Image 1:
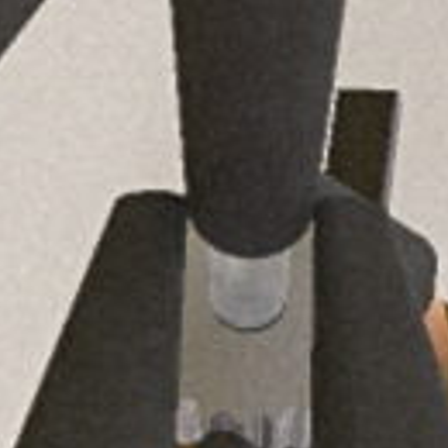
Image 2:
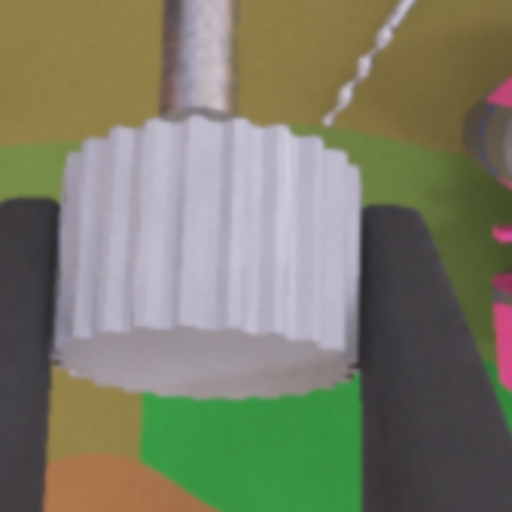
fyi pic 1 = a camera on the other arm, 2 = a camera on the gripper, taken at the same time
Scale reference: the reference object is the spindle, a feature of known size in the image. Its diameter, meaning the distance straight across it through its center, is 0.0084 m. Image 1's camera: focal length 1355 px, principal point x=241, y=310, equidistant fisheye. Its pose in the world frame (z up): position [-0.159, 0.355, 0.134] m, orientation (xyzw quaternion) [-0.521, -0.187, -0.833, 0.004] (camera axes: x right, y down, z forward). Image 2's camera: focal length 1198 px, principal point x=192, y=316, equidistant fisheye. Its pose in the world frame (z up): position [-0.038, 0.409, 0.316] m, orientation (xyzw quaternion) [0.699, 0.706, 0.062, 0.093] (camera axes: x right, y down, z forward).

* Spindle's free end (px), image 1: x=248, y=292
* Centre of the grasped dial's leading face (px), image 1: x=249, y=297
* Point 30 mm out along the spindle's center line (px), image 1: x=245, y=368
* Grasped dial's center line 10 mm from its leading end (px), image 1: x=249, y=326
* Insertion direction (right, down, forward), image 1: [0.01, -0.32, -0.95]
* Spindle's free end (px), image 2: x=198, y=123
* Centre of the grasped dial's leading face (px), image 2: x=212, y=180
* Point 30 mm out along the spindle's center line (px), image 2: x=190, y=411
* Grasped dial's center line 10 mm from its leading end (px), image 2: x=208, y=273
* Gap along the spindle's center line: 6 mm
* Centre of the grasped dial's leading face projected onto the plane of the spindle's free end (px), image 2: x=213, y=124
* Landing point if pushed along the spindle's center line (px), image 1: x=249, y=278

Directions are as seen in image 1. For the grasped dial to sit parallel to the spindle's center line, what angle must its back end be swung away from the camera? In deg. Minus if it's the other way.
1

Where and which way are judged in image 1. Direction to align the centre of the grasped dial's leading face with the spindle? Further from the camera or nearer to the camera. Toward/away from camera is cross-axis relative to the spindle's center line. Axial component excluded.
Nearer

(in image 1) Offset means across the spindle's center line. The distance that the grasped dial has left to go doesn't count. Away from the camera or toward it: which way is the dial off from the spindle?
away

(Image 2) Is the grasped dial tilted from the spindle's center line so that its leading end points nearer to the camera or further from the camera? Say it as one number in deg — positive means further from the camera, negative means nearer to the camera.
1
